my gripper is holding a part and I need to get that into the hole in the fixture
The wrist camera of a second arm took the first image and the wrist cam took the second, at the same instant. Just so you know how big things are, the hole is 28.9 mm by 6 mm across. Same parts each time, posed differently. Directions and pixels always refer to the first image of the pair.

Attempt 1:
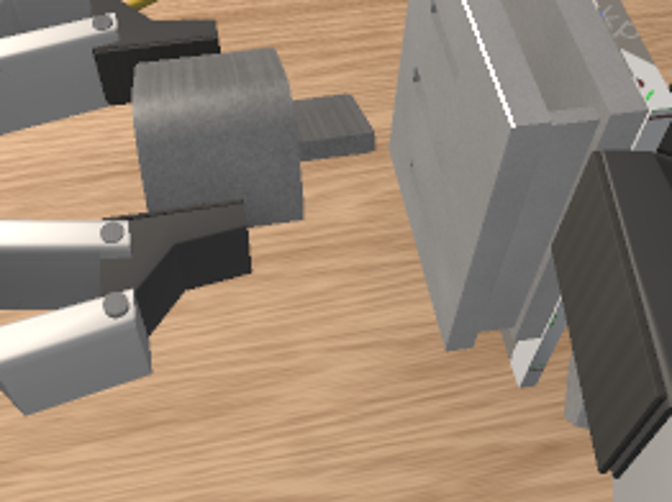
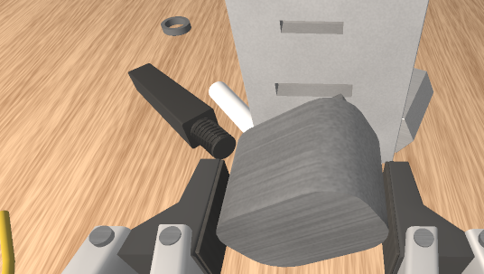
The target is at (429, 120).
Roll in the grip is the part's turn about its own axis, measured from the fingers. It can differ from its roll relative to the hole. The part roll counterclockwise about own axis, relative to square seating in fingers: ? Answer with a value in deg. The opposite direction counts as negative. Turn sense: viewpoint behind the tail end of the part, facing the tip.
30.7
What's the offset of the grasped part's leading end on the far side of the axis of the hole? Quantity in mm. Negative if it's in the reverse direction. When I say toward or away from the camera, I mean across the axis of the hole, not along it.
-1
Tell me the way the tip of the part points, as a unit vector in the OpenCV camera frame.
[0.99, -0.13, 0.09]
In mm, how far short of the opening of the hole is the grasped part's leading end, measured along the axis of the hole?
15 mm

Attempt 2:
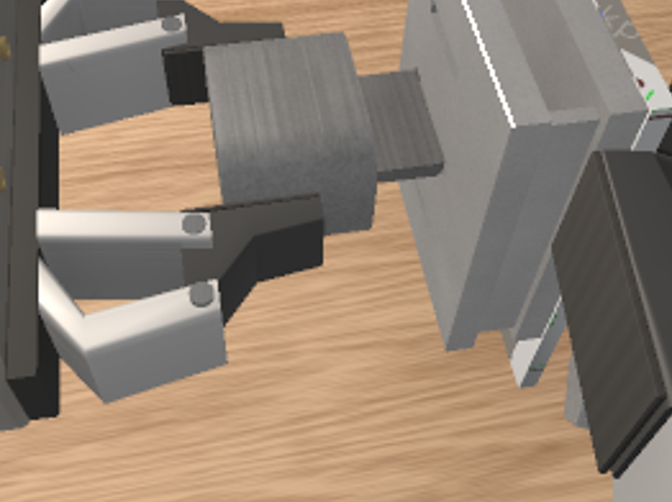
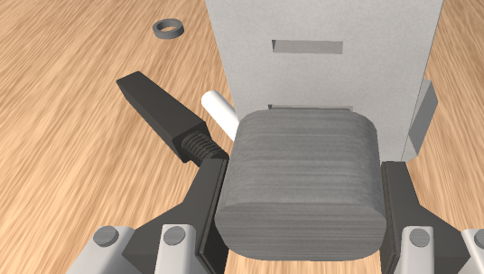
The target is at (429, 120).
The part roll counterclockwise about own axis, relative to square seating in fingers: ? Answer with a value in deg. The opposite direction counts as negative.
0.0
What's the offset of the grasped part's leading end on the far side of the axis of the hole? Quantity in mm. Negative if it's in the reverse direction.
0
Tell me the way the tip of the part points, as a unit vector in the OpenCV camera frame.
[0.99, -0.12, 0.10]
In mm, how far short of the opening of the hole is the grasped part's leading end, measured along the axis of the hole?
0 mm

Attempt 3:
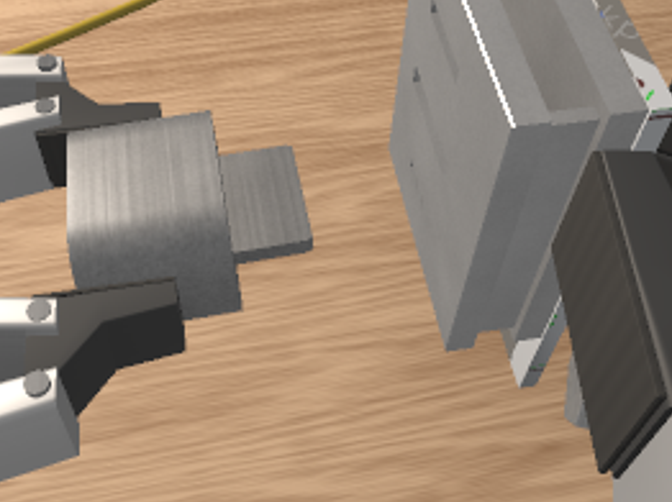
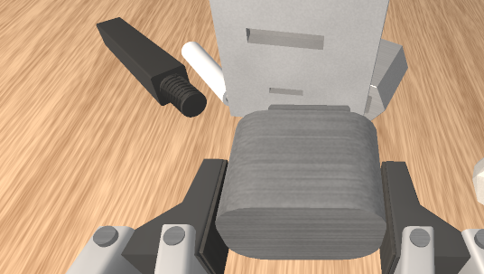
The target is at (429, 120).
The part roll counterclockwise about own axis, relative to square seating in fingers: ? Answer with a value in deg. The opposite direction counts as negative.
-0.2
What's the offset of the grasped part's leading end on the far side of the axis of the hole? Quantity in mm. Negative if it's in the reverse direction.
-1
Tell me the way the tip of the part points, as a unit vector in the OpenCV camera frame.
[0.98, -0.16, 0.07]
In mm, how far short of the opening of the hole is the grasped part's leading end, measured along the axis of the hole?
30 mm

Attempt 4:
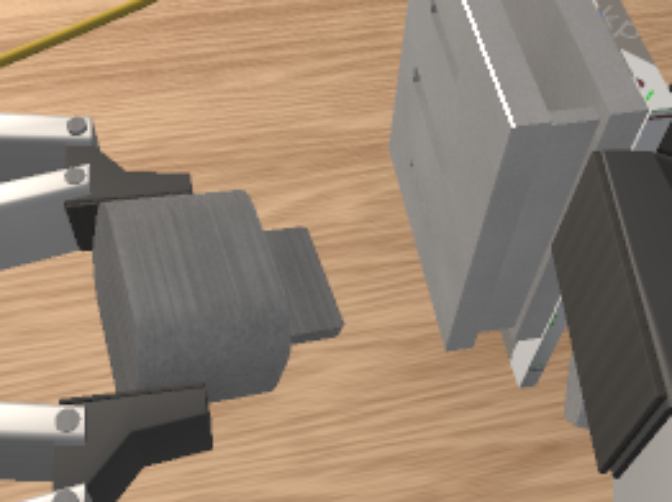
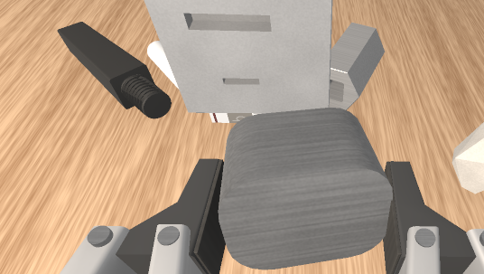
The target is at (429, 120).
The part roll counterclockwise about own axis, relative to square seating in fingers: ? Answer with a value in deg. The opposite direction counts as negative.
1.6
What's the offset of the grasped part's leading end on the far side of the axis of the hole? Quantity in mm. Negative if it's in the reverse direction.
8
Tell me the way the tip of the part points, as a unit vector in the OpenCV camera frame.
[0.92, -0.08, 0.38]
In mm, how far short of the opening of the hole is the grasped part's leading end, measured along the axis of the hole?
27 mm

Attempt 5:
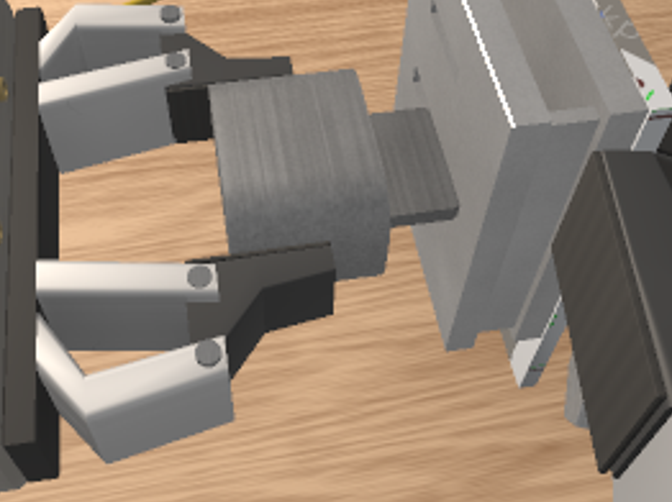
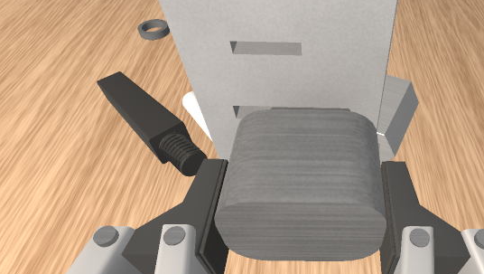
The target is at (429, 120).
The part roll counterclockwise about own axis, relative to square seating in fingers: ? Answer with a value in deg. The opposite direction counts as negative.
0.0
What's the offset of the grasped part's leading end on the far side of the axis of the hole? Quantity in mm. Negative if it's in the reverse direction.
-8
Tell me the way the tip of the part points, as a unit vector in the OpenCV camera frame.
[0.99, -0.12, 0.10]
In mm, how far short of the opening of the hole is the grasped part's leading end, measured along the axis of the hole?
0 mm

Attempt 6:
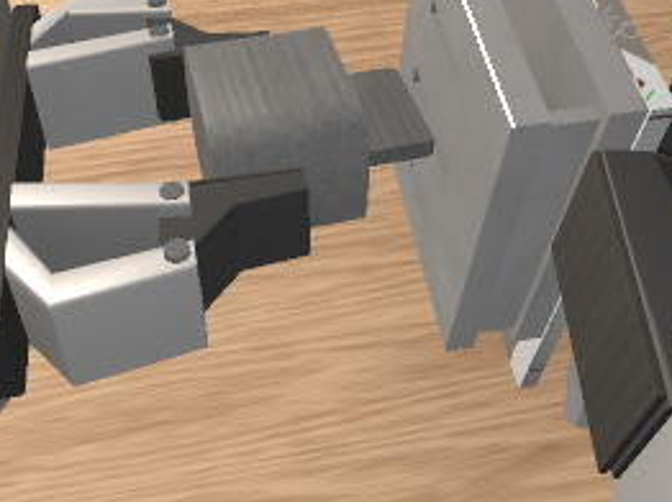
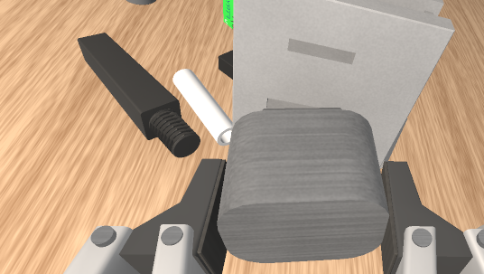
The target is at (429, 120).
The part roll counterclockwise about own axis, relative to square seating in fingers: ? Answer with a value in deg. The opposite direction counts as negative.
-1.7
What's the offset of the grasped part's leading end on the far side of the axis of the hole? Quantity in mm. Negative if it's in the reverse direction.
-1
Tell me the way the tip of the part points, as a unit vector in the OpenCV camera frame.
[0.97, -0.17, 0.16]
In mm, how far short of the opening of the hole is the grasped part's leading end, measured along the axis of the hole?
3 mm
